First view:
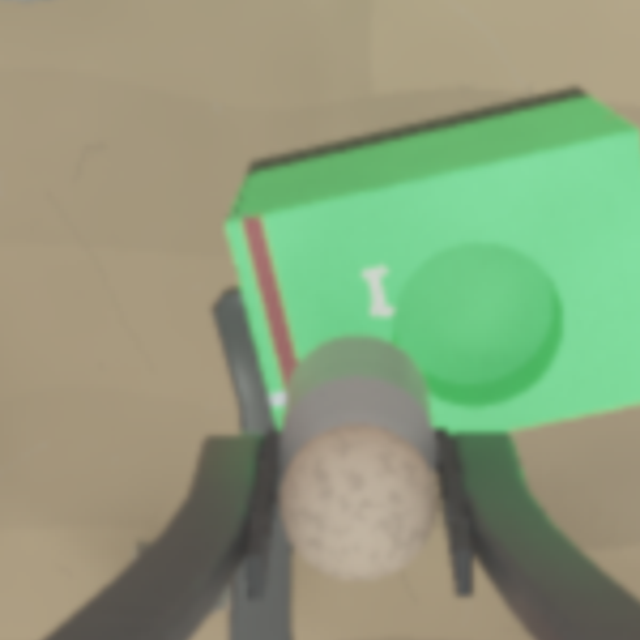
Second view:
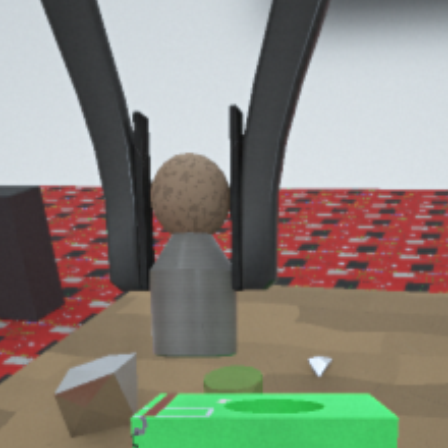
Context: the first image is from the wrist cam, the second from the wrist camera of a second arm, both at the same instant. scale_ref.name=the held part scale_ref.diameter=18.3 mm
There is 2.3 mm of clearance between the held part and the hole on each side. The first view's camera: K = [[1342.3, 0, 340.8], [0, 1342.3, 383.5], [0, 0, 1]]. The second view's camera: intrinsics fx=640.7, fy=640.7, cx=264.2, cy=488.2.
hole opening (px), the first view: (477, 326)
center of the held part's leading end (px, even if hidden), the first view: (357, 402)
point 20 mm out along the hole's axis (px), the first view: (492, 373)
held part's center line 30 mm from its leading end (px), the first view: (358, 496)
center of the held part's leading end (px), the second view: (195, 354)
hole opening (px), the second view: (274, 405)
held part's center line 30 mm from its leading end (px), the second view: (191, 206)
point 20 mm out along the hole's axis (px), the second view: (274, 314)
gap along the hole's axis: 0.0116 m
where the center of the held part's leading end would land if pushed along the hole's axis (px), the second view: (197, 407)
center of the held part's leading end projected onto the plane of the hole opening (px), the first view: (356, 373)
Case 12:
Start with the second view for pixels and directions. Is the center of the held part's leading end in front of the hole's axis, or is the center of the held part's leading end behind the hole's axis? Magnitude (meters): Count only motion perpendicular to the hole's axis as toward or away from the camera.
in front, 0.0021 m
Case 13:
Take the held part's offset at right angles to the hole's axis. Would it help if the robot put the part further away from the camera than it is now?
Yes
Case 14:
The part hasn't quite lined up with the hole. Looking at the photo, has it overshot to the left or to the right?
It has overshot to the left.
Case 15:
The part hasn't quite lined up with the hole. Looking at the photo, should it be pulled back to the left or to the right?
It should be pulled back to the right.
